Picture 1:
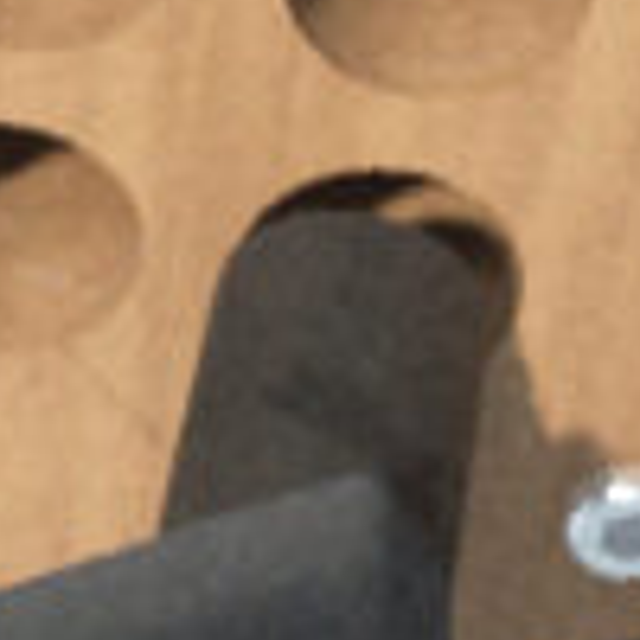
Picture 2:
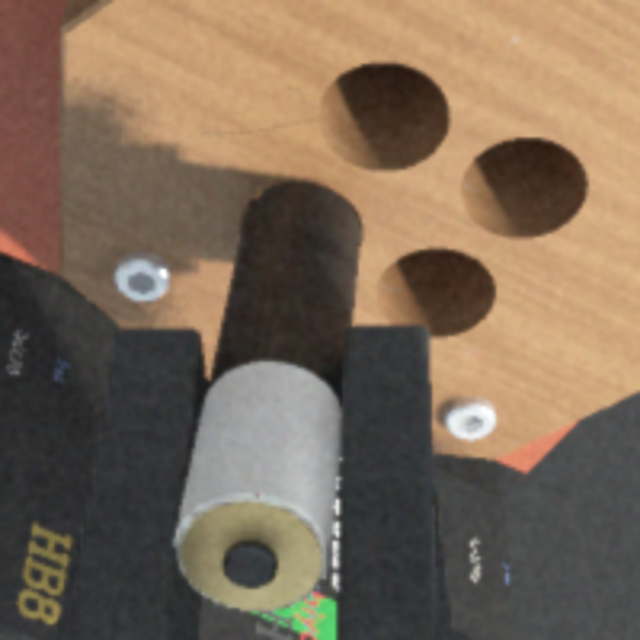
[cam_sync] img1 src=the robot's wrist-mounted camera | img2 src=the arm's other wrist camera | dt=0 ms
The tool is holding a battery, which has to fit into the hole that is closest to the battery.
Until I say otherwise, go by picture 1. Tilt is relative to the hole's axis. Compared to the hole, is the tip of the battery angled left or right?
Right.

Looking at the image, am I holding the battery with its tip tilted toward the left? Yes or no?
No

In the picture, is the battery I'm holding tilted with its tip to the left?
No

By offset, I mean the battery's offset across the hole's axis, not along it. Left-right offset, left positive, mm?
1 mm

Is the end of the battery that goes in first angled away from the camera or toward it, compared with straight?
toward

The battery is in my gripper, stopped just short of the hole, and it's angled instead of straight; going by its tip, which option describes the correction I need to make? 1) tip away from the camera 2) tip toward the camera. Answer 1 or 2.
1
